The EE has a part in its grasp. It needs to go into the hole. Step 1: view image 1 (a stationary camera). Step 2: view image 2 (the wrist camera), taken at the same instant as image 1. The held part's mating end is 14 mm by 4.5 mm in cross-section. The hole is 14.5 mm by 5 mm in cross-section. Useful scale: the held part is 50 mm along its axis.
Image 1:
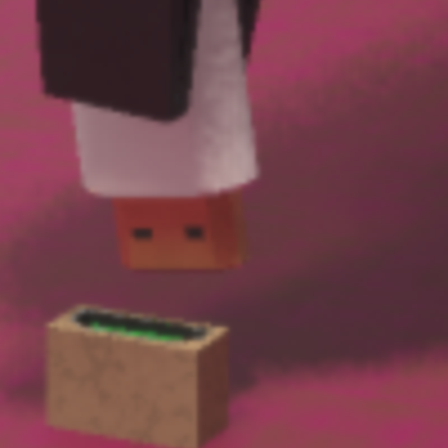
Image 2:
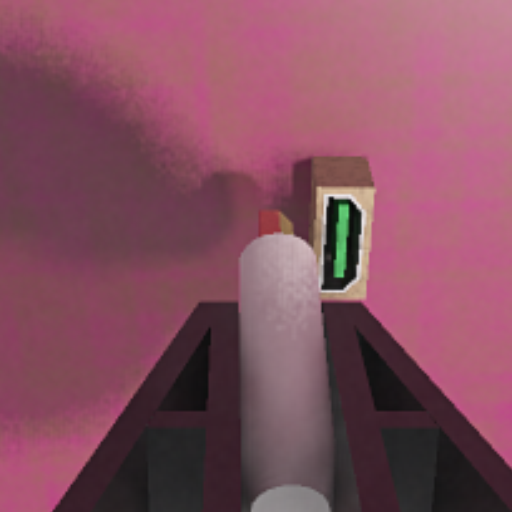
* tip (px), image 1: (182, 265)
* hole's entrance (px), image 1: (137, 327)
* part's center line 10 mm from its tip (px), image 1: (170, 175)
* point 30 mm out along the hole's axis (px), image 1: (137, 49)
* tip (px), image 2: (274, 252)
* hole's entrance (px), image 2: (342, 244)
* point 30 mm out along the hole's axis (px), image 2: (361, 360)
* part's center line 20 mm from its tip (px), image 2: (279, 347)
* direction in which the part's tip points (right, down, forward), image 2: [0.00, -0.63, 0.78]
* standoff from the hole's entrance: 0.4 cm
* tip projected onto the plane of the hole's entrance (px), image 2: (274, 239)
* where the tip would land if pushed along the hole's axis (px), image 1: (182, 302)

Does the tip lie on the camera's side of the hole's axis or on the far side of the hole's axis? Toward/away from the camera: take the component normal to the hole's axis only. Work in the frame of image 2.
camera's side

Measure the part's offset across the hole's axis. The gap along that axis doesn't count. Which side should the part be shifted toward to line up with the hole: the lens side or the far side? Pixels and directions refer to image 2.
the far side

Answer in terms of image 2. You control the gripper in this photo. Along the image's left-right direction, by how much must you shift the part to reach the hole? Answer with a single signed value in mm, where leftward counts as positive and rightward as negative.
-9 mm

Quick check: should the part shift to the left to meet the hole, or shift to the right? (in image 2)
It should shift to the right.

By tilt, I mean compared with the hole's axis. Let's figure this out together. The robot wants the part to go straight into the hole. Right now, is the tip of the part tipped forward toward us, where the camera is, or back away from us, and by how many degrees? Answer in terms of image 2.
Forward toward us, 8 degrees.

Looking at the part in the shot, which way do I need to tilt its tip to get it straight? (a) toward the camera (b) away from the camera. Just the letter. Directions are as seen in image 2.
b

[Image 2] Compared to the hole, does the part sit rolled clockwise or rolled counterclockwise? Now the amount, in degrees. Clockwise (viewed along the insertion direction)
1° counterclockwise

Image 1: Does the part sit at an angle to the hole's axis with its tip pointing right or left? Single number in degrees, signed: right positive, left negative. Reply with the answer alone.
8

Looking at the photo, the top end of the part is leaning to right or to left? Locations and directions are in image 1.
left

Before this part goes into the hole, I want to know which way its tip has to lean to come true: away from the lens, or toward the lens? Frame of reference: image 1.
Away from the lens

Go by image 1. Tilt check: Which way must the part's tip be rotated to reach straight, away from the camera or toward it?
The tip must be rotated 3° away from the camera.
